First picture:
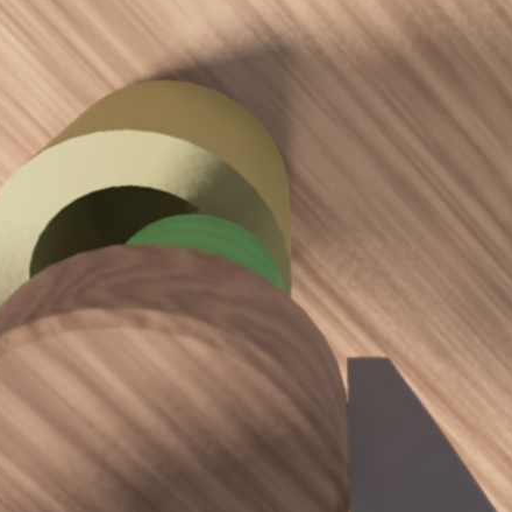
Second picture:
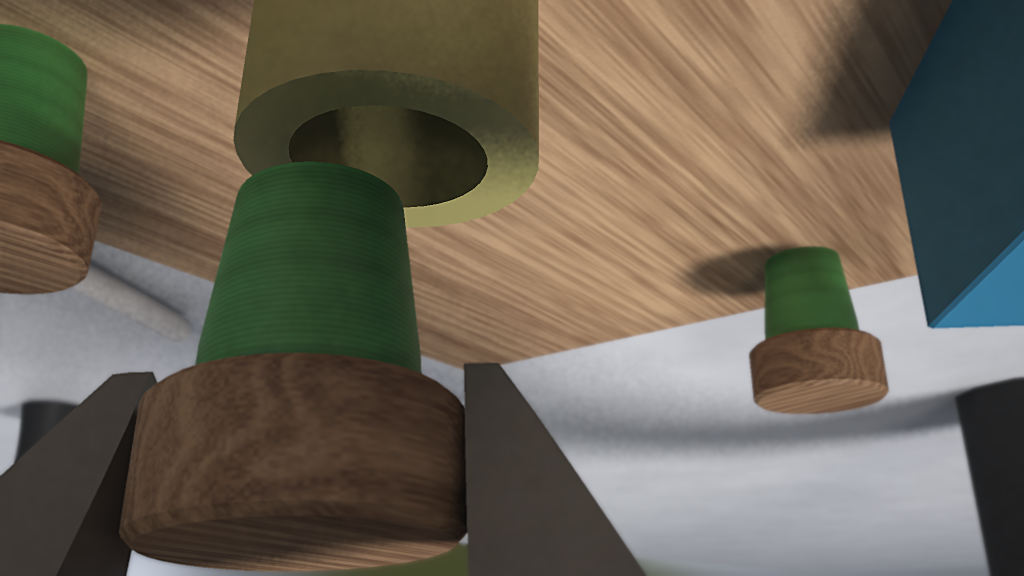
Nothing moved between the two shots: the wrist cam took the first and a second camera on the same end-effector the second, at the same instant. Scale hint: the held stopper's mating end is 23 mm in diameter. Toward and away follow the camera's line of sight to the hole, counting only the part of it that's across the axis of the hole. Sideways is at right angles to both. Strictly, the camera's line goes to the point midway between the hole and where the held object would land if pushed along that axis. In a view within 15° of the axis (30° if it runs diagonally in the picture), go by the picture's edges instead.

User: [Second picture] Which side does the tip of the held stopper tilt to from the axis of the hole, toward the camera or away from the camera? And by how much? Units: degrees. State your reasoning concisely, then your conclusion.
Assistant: Tip at (321, 208)
30 mm back along its center line: (305, 464)
If it were straight, that would be at (294, 469)
The difference has a component of 4.5 px toward the camera
At about 1.68 px/mm, that's 4.5 / 1.68 = 2.7 mm
Its tail end leans asin(2.7 / 30) = 5° that way, so its tip points away from the camera
=> away, 5 deg
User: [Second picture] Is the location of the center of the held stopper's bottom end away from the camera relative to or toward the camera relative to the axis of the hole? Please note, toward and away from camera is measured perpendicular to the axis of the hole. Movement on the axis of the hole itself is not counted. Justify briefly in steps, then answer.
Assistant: The second picture: tip at (321, 208), hole at (389, 161)
The first picture: tip at (197, 296), hole at (135, 285)
Let g be the gap along the axis, d the offset away from the second picture's camera, and s the offset to the right in the second picture
s ≈ -7.3 mm
In the second picture it looks 6.1 mm out along the axis: 0.87 g + 0.5 d + 0.02 s = 6.1
In the first picture it looks -1.3 mm out along the axis: 0.35 g - 0.9 d + 0.27 s = -1.3
Solving: g = 6.2 mm, d = 1.7 mm
=> away
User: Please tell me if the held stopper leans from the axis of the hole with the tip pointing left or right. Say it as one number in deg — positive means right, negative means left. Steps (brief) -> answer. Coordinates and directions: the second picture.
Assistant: Tip at (321, 208)
30 mm back along its center line: (305, 464)
If it were straight, that would be at (294, 469)
The difference has a component of 11.3 px right
At about 10.14 px/mm, that's 11.3 / 10.14 = 1.1 mm
Its tail end leans asin(1.1 / 30) = 2° that way, so its tip points left
=> -2
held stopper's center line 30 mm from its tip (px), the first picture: (150, 450)
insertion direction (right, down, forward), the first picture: [-0.11, -0.31, 0.94]
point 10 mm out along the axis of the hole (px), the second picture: (384, 238)
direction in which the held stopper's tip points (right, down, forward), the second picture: [-0.05, -0.89, 0.44]
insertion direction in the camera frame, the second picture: [0.01, -0.93, 0.37]
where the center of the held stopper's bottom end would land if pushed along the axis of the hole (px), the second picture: (326, 162)
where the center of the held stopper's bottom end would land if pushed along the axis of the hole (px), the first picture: (201, 277)
